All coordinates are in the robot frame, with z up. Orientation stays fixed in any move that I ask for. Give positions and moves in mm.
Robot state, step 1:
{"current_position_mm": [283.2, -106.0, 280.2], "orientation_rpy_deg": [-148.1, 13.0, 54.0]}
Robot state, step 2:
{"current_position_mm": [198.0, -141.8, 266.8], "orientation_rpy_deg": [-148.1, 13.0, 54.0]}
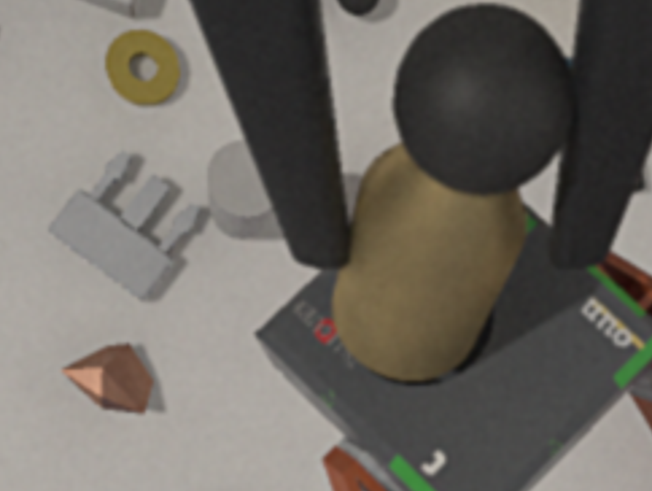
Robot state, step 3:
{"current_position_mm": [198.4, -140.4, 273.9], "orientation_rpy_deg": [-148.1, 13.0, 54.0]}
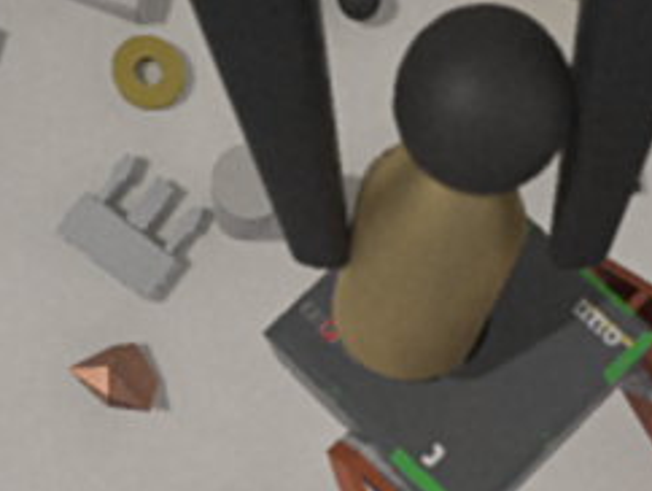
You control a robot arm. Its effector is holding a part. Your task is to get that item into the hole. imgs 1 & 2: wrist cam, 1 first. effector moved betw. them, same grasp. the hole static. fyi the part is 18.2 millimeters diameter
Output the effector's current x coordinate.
198.4 mm
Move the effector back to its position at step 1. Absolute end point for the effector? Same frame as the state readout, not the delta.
[283.2, -106.0, 280.2]
